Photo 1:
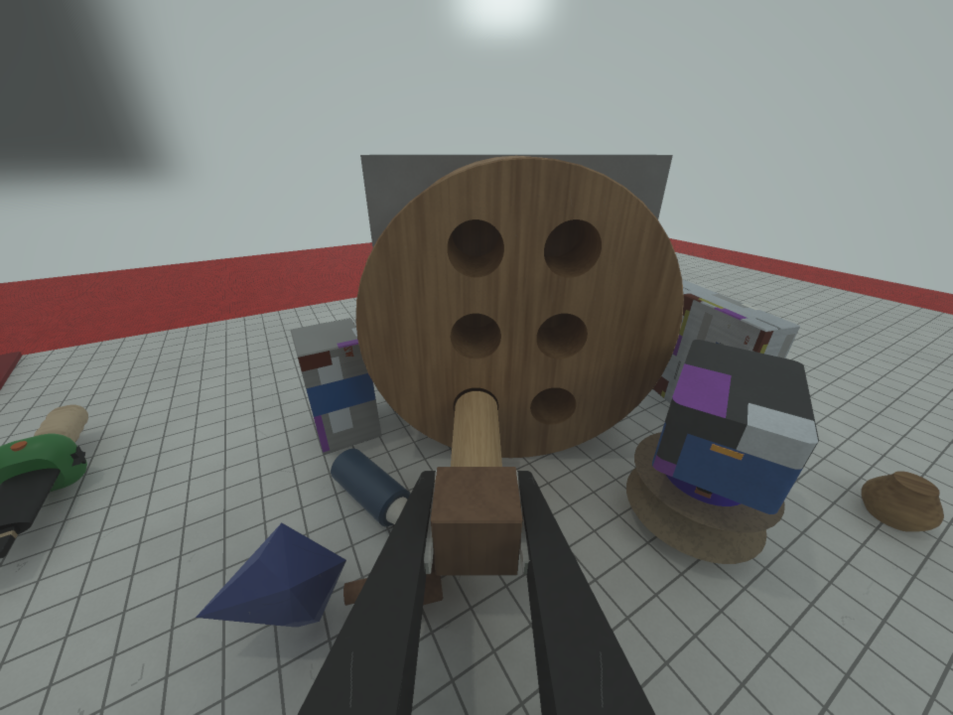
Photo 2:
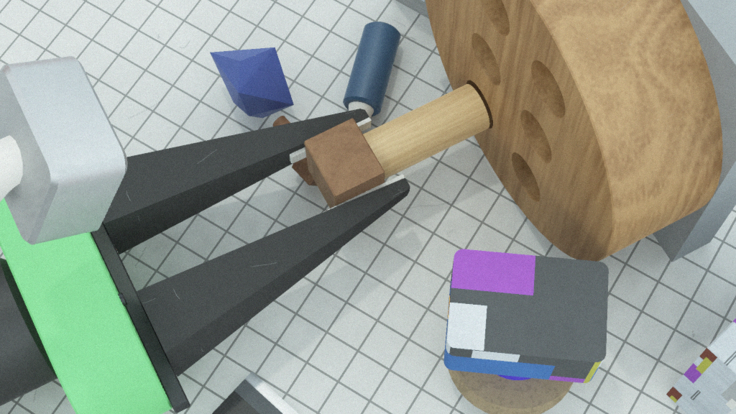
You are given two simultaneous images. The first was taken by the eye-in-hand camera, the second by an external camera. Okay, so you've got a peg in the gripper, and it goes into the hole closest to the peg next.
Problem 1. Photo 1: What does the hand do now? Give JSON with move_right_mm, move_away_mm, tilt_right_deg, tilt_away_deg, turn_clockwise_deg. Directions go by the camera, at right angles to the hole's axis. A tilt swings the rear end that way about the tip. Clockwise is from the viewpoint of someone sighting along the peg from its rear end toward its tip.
{"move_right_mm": -0.2, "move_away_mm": -0.3, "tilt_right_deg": 0, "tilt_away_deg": 0, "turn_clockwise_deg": 0}
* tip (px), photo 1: (476,408)
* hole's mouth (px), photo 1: (475,406)
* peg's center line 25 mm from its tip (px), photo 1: (476,446)
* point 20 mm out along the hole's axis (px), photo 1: (475,435)
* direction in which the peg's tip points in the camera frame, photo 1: [0.00, -0.49, 0.87]
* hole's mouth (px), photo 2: (479,104)
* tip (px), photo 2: (477,106)
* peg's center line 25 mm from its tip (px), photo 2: (421,133)
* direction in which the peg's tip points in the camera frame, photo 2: [0.88, -0.44, 0.16]
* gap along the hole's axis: 0.0012 m
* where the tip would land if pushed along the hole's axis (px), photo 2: (479,105)
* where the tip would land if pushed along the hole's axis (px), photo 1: (476,407)
